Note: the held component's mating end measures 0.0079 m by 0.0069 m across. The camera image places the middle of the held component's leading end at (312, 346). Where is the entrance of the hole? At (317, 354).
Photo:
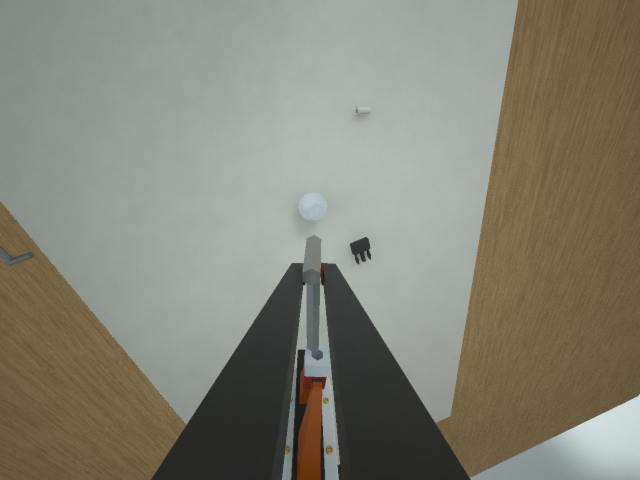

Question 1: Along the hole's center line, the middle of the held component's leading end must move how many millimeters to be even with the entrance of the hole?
11 mm
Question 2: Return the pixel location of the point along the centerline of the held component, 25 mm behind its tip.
(313, 314)
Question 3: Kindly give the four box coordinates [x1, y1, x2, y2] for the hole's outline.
[311, 349, 323, 360]
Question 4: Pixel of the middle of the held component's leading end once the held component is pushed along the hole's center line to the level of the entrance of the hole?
(310, 358)
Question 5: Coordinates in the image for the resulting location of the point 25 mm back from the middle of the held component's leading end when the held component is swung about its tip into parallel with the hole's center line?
(317, 315)
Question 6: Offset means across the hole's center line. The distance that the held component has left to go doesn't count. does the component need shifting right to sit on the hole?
yes
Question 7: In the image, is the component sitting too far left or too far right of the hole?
Left
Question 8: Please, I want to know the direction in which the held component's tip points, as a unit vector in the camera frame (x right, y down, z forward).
[-0.02, 0.88, 0.47]
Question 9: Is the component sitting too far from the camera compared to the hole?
No
